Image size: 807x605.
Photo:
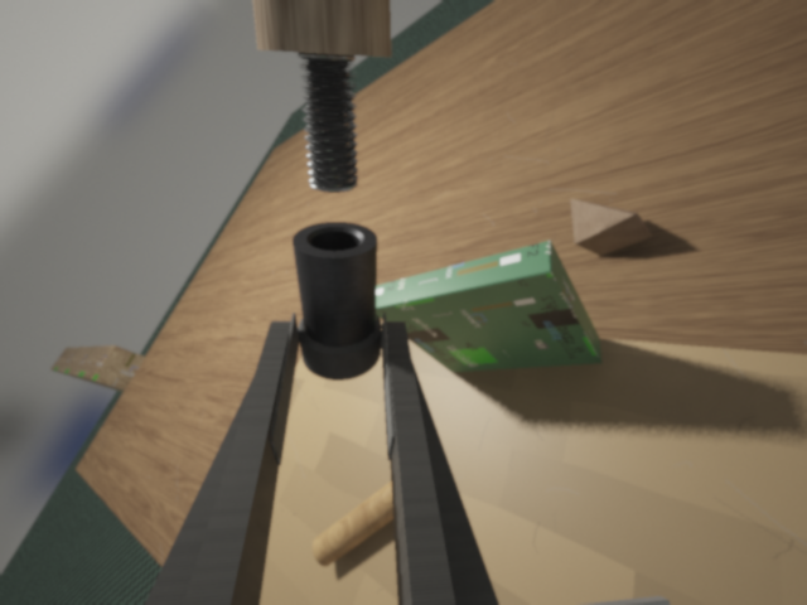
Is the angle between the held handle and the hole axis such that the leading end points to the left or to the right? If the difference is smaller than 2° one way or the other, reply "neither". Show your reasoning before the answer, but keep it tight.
Leading end at (334, 185)
20 mm back along its center line: (327, 67)
If it were straight, that would be at (328, 67)
The difference has a component of 0.6 px to the left
At about 5.96 px/mm, that's 0.6 / 5.96 = 0.1 mm
Its rear end leans asin(0.1 / 20) = 0° that way
Answer: neither
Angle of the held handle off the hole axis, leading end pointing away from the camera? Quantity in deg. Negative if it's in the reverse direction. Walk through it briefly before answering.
If it were straight, the held handle would be seen about 73° from end-on
It's seen about 73° from end-on
Its rear end leans 73 - 73 = 0°
Answer: 0
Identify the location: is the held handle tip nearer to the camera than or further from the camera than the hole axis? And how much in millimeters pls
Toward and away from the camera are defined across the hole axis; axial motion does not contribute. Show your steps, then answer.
Leading end at (334, 185), hole at (335, 238)
Gap along the axis ≈ 10.1 mm
Pushed straight in, it lands at (336, 231)
Its miss has a component of 6.2 px further from the camera
Scale that way ≈ 1.96 px/mm
Offset = 6.2 / 1.96 = 3.2 mm
Answer: further, 3.2 mm
